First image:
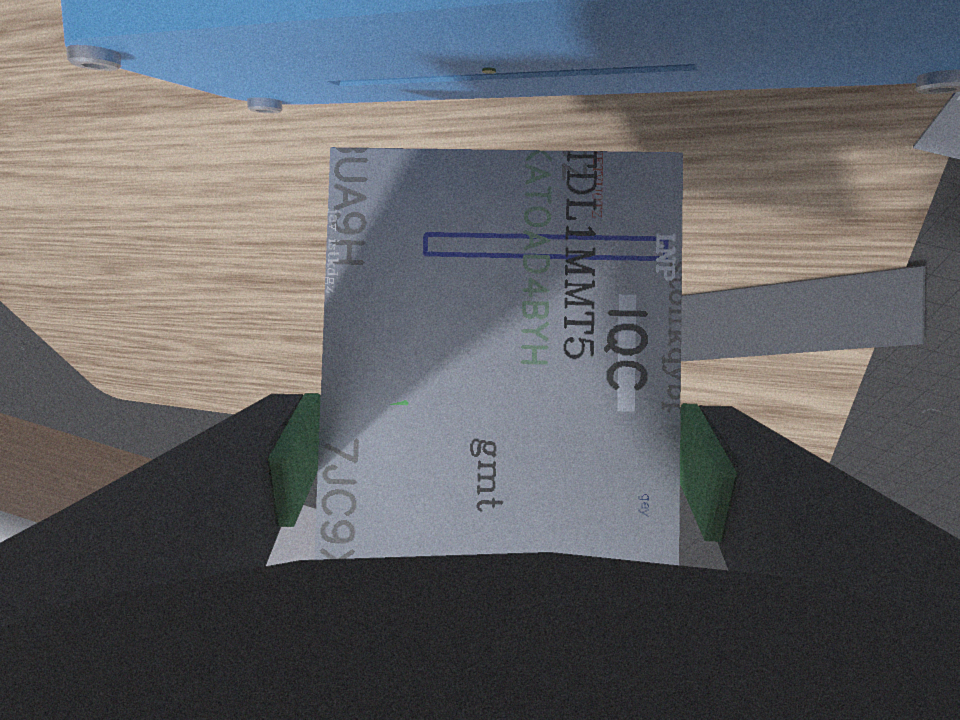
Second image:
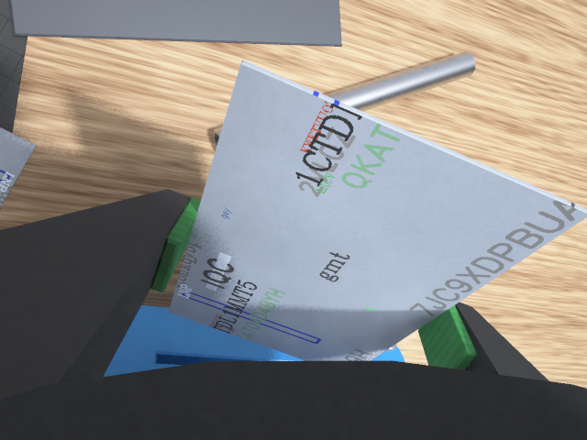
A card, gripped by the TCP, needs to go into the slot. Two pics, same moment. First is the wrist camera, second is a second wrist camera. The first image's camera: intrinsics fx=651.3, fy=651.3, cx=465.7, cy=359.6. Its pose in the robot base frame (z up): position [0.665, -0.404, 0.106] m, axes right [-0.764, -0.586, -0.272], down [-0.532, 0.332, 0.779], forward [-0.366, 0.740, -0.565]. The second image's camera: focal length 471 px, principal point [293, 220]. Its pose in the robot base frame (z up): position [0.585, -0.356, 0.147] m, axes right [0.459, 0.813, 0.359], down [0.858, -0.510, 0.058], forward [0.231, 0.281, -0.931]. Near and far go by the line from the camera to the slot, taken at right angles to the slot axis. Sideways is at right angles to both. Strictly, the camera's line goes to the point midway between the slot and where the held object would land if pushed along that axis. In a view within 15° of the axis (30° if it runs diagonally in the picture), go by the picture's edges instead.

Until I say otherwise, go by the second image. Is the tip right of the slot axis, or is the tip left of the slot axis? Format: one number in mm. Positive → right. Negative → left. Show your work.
Tip at [260, 343], slot at [253, 364]
Gap along the axis ≈ 10.7 mm
Pushed straight in, it lands at [248, 363]
Its miss has a component of 4.2 px left
Scale that way ≈ 3.4 px/mm
Offset = 4.2 / 3.4 = 1.2 mm
Answer: -1.2
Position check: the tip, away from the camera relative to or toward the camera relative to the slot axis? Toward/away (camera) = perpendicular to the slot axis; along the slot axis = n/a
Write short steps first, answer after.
The second image: tip at [260, 343], slot at [253, 364]
The first image: tip at [505, 150], slot at [498, 76]
Let g be the gap along the axis, d the offset away from the second image's camera, and s the offset to the right in the second image
s ≈ -1.2 mm
In the second image it looks 5.7 mm out along the axis: 0.59 g + 0.81 d + 0.01 s = 5.7
In the first image it looks 10.4 mm out along the axis: 0.98 g + 0.19 d - 0.05 s = 10.4
Solving: g = 10.7 mm, d = -0.7 mm
Answer: Toward
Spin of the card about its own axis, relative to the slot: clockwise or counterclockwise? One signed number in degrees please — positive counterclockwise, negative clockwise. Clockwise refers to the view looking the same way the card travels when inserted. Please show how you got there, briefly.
Across its tip, its midline runs from [173, 312] to [343, 372]
Matched to the slot, that would run from [167, 339] to [344, 347]
So it's rolled about 17° clockwise
Answer: -17
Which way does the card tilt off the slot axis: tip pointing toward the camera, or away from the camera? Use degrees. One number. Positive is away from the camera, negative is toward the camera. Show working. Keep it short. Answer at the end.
If it were straight, the card would be seen about 39° from end-on
It's seen about 24° from end-on
Its rear end leans 39 - 24 = 15° toward the camera, so its tip points away from the camera
Answer: 15
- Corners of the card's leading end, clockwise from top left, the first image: [339, 146], [674, 151], [672, 153], [340, 149]
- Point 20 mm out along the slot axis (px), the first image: [493, 211]
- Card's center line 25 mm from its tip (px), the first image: [501, 311]
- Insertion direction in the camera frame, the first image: [0.03, -0.98, -0.21]
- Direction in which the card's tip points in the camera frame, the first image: [0.03, -1.00, 0.05]
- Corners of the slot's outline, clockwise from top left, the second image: [157, 352], [336, 365], [338, 373], [156, 362]
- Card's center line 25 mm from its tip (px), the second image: [288, 309]
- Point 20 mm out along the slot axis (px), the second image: [277, 325]
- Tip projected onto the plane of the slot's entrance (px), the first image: [507, 75]
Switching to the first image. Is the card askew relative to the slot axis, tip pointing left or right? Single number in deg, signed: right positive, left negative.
-1
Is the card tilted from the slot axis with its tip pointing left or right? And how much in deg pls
1 deg left
